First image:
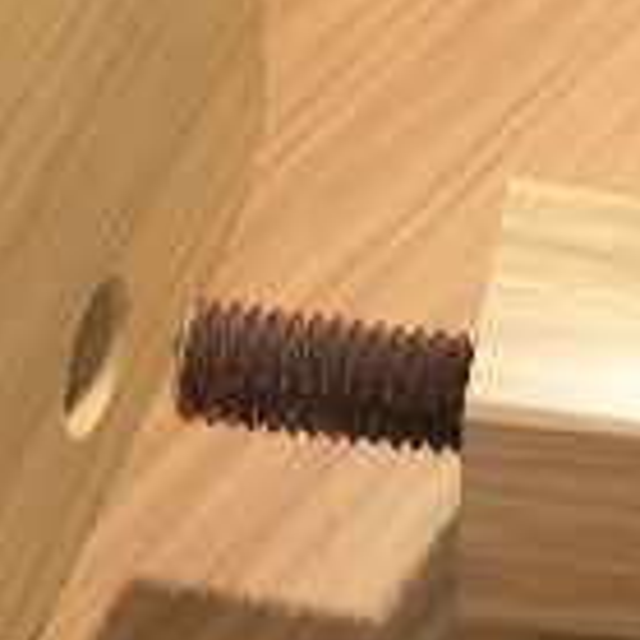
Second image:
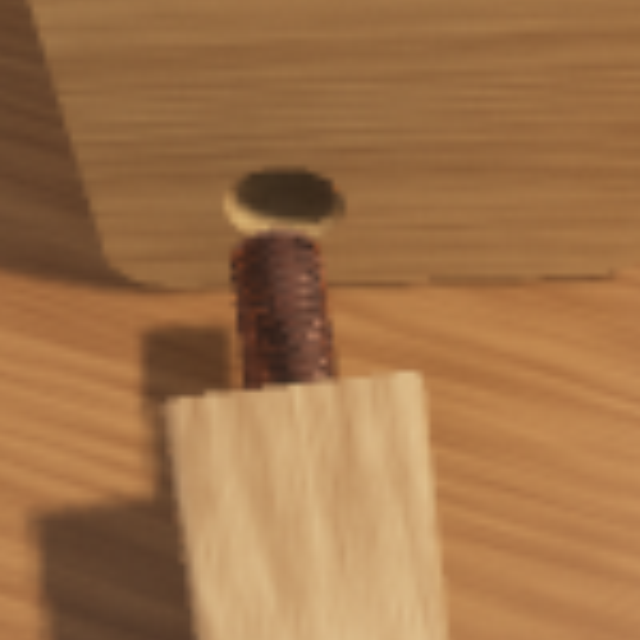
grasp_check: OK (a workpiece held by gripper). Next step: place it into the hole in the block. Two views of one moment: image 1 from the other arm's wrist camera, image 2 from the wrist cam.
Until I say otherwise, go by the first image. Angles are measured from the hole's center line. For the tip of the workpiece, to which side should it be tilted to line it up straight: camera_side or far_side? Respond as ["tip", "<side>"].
["tip", "far_side"]
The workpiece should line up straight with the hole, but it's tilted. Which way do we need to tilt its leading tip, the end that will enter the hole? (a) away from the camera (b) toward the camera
a
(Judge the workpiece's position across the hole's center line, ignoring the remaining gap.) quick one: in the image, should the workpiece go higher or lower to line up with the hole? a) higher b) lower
b
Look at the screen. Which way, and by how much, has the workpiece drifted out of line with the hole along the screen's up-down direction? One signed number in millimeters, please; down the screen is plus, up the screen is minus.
-1.3 mm
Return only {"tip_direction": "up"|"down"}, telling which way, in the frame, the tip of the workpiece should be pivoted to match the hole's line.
{"tip_direction": "up"}
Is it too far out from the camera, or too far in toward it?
Too far in toward the camera, 3.0 mm.
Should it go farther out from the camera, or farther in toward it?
Farther out from the camera, 3.0 mm.
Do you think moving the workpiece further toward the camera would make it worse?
Yes
